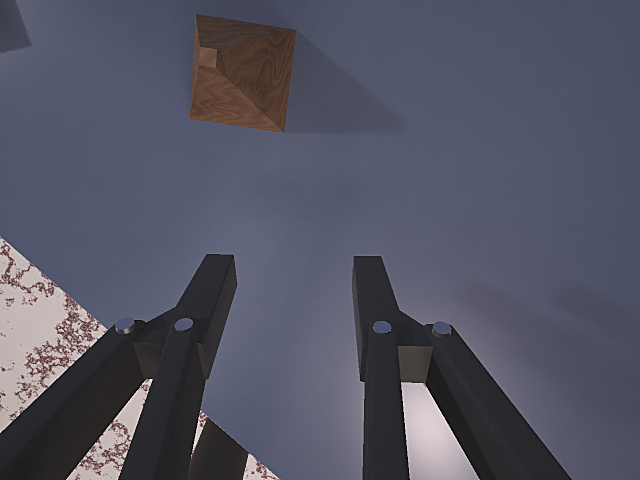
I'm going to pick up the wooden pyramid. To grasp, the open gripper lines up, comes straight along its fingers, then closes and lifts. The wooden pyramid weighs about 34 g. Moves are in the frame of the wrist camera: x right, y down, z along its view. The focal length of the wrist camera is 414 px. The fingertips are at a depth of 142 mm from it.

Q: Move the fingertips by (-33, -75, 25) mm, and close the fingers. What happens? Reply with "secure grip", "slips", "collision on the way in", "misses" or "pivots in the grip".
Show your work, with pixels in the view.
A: Open fingertips: (166, 80) and (265, 81)
Their height above the table: 44 mm
Way in: clear.
The fingers overlap it by 15 mm from their tips.
Width at the pads: 18 mm
Once gripped, the pads press on it about 20° from head-on.
Weight: about 34 g
Center of mass: (234, 71)
The pads can hold that.
Answer: secure grip
